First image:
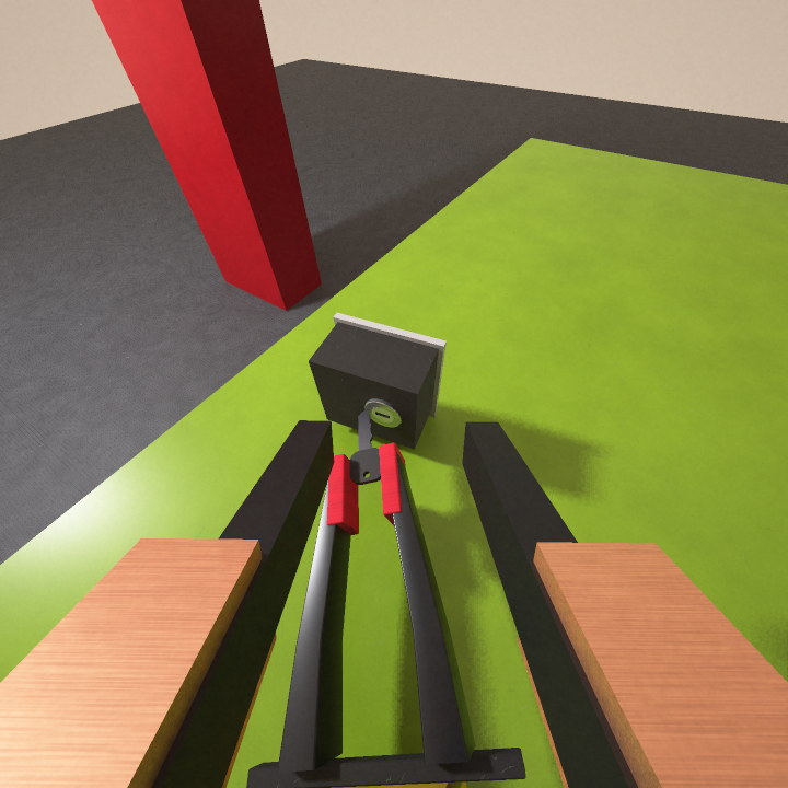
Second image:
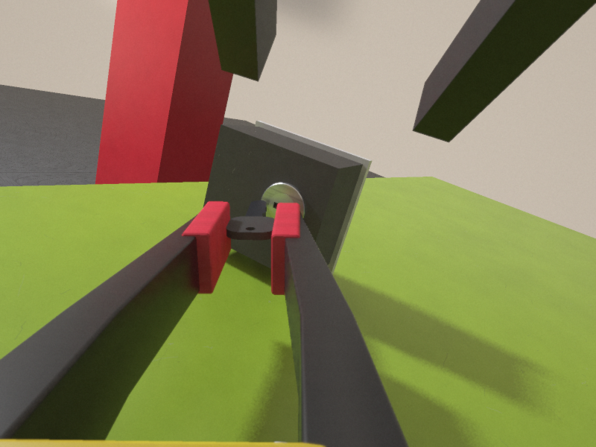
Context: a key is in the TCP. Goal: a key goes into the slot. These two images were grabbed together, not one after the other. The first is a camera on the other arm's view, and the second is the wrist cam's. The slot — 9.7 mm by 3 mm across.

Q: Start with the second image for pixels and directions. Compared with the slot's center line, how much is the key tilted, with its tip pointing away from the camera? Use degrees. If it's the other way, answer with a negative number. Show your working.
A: Tip at (260,202)
30 mm back along its center line: (254,221)
If it were straight, that would be at (224,211)
The difference has a component of 21.1 px nearer to the camera
At about 1.87 px/mm, that's 21.1 / 1.87 = 11.3 mm
Its back end leans asin(11.3 / 30) = 22° that way, so its tip points further from the camera
Answer: 22
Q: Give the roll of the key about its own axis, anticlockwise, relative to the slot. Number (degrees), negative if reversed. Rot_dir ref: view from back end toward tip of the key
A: 15
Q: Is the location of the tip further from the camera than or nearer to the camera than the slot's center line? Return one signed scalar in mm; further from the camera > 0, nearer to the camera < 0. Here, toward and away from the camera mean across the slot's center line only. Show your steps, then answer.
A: The second image: tip at (260,202), slot at (281,208)
The first image: tip at (365,411), slot at (382,415)
Let g be the gap along the axis, d the offset away from the second image's camera, and s the offset downward in the second image
s ≈ -5.6 mm
In the second image it looks 9.2 mm out along the axis: 0.5 g + 0.87 d + 0.02 s = 9.2
In the first image it looks 3.2 mm out along the axis: 0.86 g + 0.41 d + 0.3 s = 3.2
Solving: g = 0.8 mm, d = 10.3 mm
Answer: 10.3
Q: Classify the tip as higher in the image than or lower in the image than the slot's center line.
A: Higher
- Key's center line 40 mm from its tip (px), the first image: (367,469)
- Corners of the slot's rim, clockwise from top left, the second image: (274,201), (290,208), (289,214), (272,207)
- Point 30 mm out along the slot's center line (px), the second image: (248,218)
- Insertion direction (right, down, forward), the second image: [0.43, -0.17, 0.89]
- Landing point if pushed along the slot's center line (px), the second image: (261,202)
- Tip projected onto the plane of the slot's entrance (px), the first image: (365,410)
